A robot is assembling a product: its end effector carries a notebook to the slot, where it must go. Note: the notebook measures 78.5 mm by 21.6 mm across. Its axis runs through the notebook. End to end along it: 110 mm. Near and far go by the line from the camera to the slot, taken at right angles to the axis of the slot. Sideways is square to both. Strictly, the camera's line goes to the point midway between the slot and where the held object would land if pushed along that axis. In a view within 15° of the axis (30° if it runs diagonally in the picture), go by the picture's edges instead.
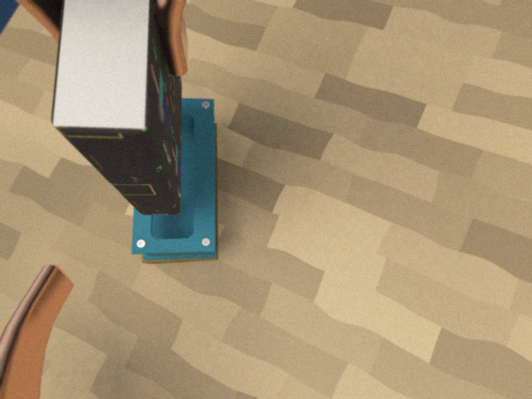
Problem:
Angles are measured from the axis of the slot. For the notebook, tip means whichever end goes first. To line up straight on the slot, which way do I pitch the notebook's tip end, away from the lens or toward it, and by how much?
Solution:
Toward the lens, 3°
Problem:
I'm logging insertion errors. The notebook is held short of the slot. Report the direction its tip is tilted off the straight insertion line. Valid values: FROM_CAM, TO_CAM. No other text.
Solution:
FROM_CAM
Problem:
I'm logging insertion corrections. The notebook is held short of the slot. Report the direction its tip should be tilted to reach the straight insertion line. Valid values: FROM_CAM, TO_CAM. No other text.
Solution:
TO_CAM
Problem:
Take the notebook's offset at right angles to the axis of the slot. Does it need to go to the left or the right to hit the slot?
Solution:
right
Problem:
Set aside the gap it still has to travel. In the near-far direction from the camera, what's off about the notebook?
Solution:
It's too far from the camera.
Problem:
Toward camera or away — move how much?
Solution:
8 mm toward the camera.
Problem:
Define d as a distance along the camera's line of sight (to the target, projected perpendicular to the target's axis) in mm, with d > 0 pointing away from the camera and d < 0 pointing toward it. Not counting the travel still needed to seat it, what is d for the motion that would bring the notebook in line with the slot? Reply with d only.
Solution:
-8
